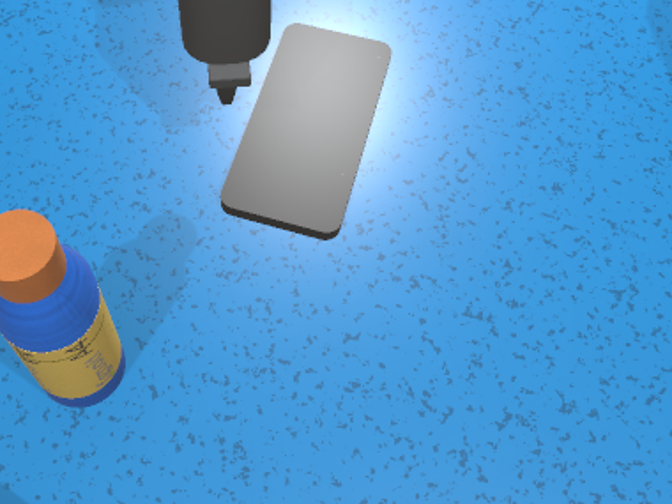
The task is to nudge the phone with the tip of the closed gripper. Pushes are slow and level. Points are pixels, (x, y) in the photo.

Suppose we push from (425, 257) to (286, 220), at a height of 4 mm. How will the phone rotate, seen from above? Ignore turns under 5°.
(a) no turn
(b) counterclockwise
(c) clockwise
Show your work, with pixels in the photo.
In the photo, it goes mostly left.
The center of mass is at (310, 123).
The push's line passes below the center of mass.
Pushing left, below the center of mass, turns it clockwise.
Answer: c
